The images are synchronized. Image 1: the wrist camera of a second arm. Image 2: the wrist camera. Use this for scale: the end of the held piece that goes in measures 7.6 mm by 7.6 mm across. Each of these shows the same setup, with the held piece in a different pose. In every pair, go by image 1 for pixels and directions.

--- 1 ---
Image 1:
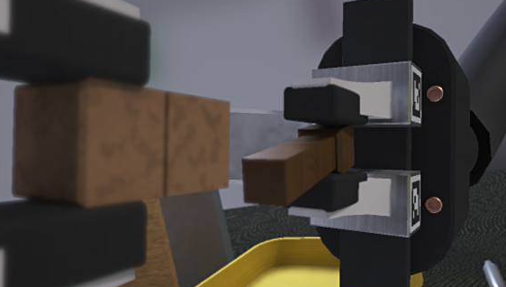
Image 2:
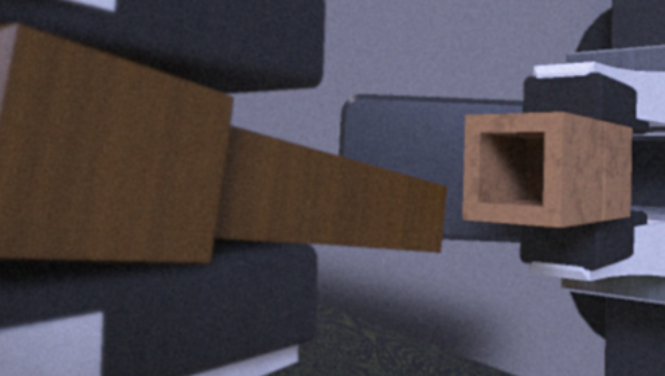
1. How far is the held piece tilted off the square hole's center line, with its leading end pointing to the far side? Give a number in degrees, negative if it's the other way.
-6

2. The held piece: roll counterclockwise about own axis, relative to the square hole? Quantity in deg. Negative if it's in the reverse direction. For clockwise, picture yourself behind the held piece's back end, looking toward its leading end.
0

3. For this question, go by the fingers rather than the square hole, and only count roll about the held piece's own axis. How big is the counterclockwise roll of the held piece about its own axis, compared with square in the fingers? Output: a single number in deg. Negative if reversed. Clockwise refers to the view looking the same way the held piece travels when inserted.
0

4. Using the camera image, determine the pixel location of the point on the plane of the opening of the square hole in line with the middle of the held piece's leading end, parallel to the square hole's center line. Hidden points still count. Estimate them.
(239, 185)

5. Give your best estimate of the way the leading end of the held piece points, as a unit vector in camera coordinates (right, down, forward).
[-0.44, 0.12, -0.89]

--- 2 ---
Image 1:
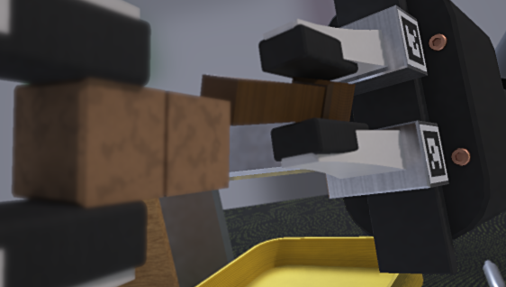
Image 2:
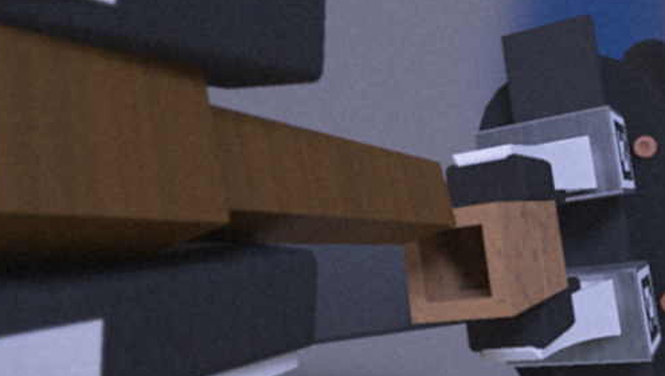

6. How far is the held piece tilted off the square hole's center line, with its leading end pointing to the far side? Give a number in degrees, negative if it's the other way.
2

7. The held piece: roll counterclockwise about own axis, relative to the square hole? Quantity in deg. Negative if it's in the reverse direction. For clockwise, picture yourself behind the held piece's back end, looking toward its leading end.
10

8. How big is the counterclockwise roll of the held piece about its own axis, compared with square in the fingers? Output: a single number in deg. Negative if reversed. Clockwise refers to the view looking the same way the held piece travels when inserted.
21

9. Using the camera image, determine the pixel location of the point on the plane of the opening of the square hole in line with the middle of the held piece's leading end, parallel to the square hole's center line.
(203, 97)

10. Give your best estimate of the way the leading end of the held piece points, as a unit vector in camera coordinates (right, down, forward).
[-0.58, 0.06, -0.81]
